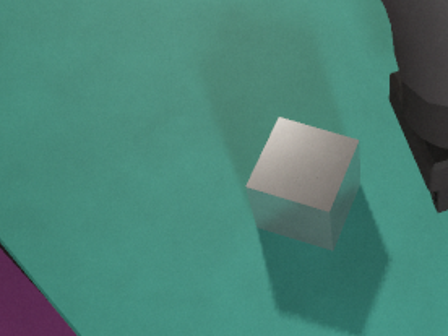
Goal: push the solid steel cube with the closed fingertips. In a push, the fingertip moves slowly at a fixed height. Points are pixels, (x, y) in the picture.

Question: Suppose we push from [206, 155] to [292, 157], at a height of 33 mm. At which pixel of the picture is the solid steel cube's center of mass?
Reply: [306, 184]

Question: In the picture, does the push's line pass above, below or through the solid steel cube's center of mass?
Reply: Above it

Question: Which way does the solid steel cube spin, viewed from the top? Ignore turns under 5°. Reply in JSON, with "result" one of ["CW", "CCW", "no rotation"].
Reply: {"result": "CW"}
